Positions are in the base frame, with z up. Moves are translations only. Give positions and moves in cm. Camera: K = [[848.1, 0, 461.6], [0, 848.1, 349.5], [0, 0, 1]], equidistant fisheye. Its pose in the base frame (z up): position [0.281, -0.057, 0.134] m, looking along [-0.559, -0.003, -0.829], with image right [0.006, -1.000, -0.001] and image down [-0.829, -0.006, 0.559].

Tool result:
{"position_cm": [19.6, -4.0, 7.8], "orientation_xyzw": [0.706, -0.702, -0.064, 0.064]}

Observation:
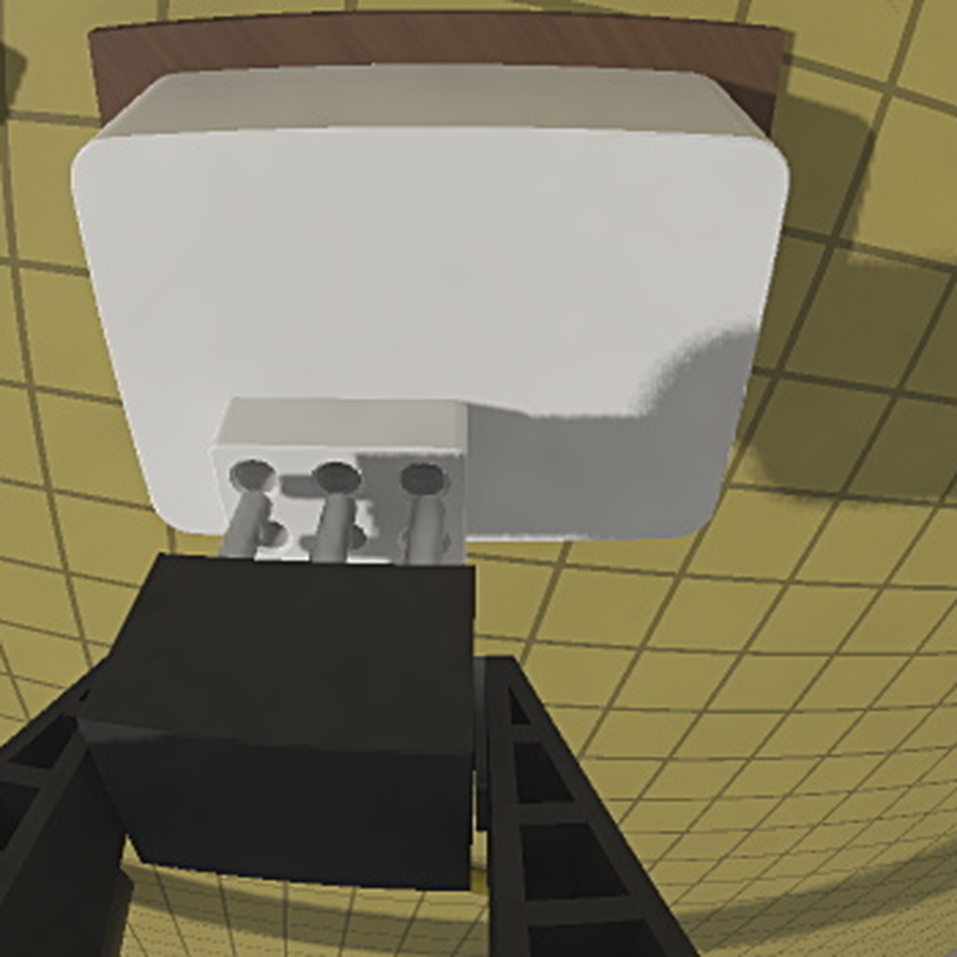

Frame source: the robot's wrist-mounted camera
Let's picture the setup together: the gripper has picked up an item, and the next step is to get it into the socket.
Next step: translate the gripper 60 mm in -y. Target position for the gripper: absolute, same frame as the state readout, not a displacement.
[19.6, -10.0, 7.8]
